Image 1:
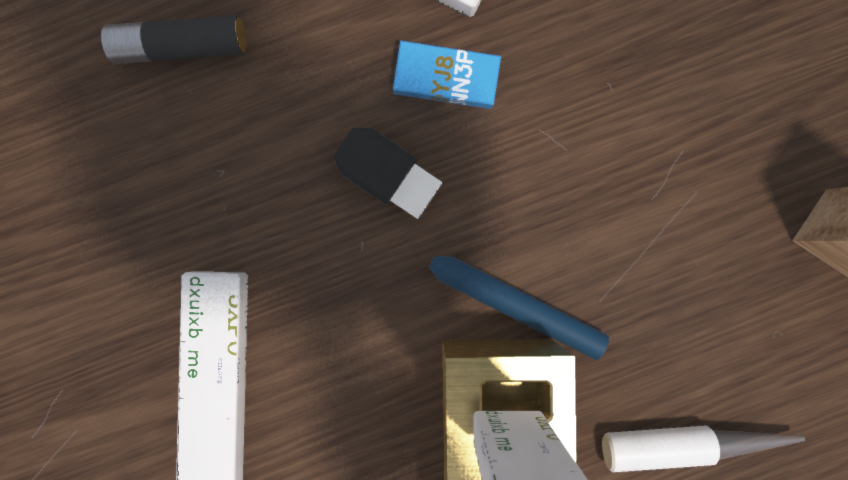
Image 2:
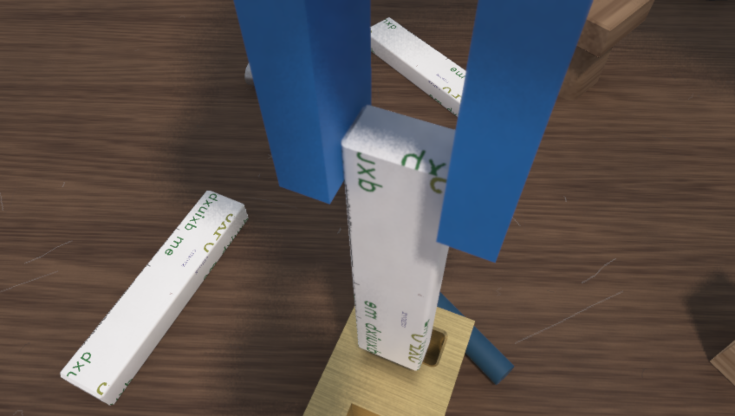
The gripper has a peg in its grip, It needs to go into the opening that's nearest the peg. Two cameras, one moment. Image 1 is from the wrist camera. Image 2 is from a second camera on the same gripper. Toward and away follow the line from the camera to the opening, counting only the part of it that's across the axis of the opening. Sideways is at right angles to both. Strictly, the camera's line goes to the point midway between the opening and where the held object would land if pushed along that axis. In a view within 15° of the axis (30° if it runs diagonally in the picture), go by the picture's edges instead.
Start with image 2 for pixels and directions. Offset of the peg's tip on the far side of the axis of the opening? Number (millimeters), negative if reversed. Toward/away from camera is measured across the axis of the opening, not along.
-5.6

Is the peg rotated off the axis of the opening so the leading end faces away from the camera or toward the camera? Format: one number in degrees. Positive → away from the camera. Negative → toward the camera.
-1

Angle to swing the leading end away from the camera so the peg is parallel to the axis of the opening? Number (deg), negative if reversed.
1

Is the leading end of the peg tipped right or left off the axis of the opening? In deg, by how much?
0°
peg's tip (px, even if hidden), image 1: [507, 428]
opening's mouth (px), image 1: [516, 402]
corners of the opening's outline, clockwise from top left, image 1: [482, 383], [550, 382], [551, 420], [482, 421]
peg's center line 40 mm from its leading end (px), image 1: [528, 475]
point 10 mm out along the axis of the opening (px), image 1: [521, 410]
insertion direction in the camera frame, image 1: [0.00, 0.00, 1.00]
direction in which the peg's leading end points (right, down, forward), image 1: [0.01, 0.01, 1.00]
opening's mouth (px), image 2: [410, 337]
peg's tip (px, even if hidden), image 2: [393, 344]
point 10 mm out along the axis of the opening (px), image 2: [412, 326]
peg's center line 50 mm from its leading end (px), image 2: [398, 271]
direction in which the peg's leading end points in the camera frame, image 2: [0.02, 0.59, 0.81]
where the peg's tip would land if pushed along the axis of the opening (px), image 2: [393, 350]
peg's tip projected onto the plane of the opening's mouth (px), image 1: [505, 422]

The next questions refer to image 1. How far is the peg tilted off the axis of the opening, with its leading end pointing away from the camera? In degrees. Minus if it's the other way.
1

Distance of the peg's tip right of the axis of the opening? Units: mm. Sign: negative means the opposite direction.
-6.5

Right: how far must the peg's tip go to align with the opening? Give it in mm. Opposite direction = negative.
6.5
